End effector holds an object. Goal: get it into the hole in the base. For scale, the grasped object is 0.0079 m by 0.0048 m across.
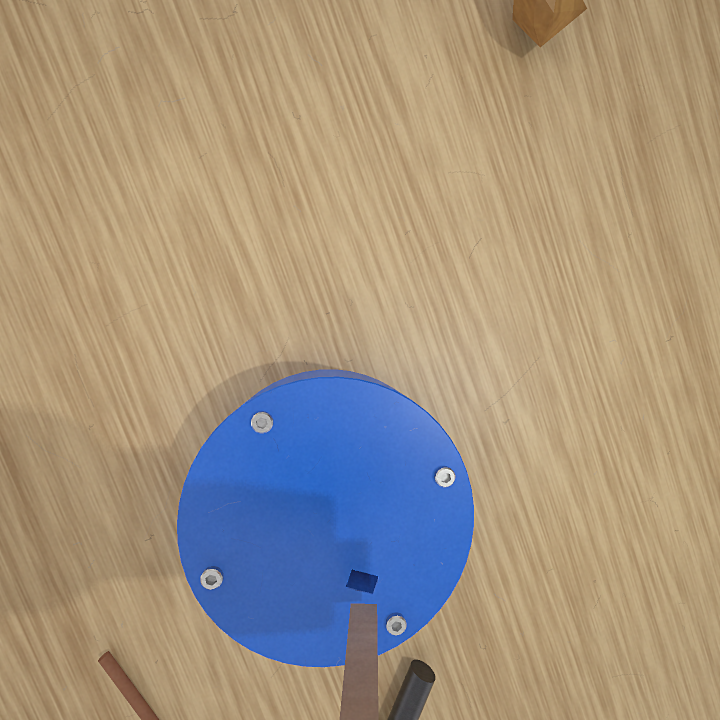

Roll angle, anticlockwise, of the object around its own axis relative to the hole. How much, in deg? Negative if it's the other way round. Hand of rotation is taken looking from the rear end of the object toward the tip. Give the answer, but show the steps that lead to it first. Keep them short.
Across its tip, its midline runs from [350, 611] to [377, 612]
Matched to the hole, that would run from [351, 607] to [376, 616]
So it's rolled about 18° anticlockwise
=> +18
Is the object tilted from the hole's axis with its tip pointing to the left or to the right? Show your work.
Tip at [363, 611]
30 mm back along its center line: [360, 695]
If it were straight, that would be at [378, 701]
The difference has a component of 16.7 px to the left
At about 4.48 px/mm, that's 16.7 / 4.48 = 3.7 mm
Its rear end leans asin(3.7 / 30) = 7° that way, so its tip points to the right
=> Right
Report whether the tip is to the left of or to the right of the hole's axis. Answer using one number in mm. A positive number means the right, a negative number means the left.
-1.1
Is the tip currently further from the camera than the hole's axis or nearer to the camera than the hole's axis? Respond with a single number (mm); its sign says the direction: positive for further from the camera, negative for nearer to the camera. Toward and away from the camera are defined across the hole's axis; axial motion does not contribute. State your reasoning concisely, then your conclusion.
Tip at [363, 611], hole at [362, 582]
Gap along the axis ≈ 8.1 mm
Pushed straight in, it lands at [361, 594]
Its miss has a component of 12.1 px further from the camera
Scale that way ≈ 3.0 px/mm
Offset = 12.1 / 3.0 = 4.0 mm
=> +4.0
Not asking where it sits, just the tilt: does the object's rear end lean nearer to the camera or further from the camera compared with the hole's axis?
Nearer
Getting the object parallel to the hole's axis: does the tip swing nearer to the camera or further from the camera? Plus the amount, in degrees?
Nearer, 4°
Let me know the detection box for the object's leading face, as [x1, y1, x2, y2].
[350, 603, 377, 620]
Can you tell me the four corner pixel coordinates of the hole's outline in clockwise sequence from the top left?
[351, 569], [378, 576], [372, 594], [346, 587]
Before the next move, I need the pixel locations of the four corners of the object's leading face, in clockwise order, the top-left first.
[350, 603], [377, 604], [377, 620], [350, 619]
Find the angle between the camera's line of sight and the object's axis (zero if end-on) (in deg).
32°
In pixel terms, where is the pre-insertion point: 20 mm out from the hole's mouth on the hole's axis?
[370, 626]
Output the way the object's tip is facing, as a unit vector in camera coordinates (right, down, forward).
[0.04, 0.00, 1.00]
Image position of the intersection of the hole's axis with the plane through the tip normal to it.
[365, 598]
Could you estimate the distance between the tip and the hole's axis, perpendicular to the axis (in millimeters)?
4.2 mm
